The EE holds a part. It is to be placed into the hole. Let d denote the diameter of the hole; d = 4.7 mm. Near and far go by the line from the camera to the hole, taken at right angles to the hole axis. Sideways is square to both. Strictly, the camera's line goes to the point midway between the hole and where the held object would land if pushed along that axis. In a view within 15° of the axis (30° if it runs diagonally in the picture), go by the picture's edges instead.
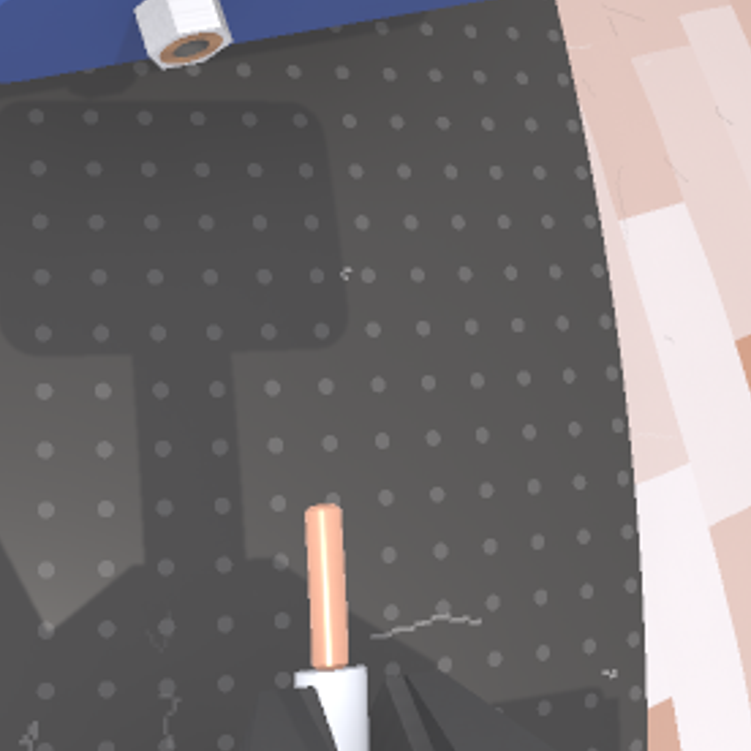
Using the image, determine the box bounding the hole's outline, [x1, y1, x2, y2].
[172, 39, 209, 57]

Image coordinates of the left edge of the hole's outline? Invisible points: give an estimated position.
(172, 54)

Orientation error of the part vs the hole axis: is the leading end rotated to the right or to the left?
right

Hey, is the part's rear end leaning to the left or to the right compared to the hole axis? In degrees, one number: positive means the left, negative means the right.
10

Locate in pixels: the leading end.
(322, 505)

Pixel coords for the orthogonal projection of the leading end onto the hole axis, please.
(321, 505)

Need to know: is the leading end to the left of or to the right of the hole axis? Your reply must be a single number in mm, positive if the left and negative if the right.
-0.1

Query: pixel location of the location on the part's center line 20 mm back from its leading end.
(331, 687)

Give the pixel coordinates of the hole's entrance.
(191, 48)

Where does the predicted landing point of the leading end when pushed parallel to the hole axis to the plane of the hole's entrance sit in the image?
(191, 47)

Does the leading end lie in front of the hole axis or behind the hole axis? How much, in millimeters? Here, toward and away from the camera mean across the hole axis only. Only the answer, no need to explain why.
in front, 0.3 mm

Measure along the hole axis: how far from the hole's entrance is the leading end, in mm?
55.6 mm
